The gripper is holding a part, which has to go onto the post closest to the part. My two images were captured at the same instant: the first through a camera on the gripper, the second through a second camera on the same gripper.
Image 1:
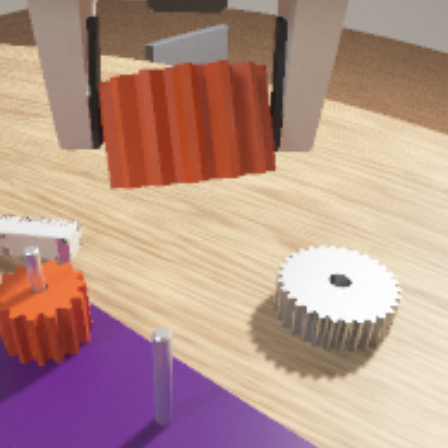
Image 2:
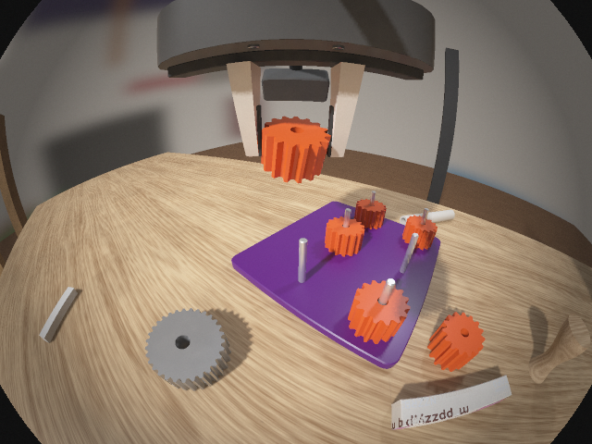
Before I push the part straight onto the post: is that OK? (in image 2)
Not yet. Swing the part's tail end 7.5° left and 22.7° to the far side, pivoting on its leading end. Move the part 7.9 mm right and 5.4 mm to the near side. Then push it straight on.
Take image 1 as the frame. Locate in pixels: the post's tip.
(161, 332)
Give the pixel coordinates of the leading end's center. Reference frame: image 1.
(192, 177)
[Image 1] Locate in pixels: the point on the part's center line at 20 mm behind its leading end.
(182, 84)
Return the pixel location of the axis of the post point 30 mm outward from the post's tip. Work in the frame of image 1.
(159, 240)
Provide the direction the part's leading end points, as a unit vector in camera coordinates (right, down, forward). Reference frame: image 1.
[0.11, 0.94, 0.32]
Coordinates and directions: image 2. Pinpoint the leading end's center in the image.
(291, 162)
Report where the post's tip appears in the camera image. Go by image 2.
(303, 239)
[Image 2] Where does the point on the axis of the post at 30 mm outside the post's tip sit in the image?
(304, 197)
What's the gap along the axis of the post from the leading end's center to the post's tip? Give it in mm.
49.9 mm
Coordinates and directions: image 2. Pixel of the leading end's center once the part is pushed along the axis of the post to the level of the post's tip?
(291, 235)
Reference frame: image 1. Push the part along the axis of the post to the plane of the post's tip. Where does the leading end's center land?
(189, 346)
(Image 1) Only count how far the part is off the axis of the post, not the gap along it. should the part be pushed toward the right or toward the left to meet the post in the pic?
toward the left
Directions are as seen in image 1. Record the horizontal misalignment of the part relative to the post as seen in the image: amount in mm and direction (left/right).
7.7 mm right
